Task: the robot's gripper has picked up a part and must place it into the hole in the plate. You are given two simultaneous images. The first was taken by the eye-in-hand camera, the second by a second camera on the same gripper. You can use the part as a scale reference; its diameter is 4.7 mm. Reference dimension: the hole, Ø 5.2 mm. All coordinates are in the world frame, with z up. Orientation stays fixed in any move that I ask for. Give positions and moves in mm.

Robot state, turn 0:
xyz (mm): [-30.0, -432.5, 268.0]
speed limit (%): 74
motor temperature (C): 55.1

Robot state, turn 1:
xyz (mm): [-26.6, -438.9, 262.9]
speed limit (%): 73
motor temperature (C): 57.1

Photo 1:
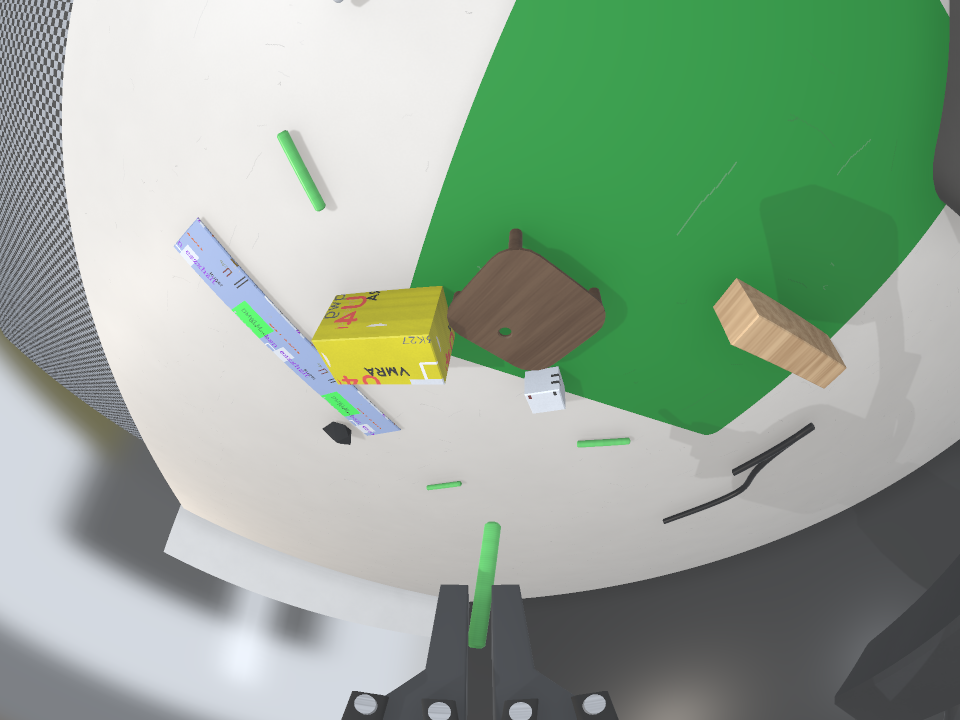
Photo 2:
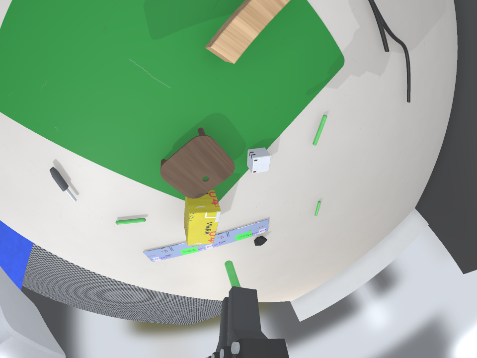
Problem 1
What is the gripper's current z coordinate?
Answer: 262.9
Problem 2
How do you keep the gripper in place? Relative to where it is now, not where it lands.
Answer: [0.0, 0.0, 0.0]
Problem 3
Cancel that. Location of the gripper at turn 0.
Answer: [-30.0, -432.5, 268.0]
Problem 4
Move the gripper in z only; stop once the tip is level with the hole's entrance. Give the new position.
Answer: [-26.6, -438.9, 183.7]
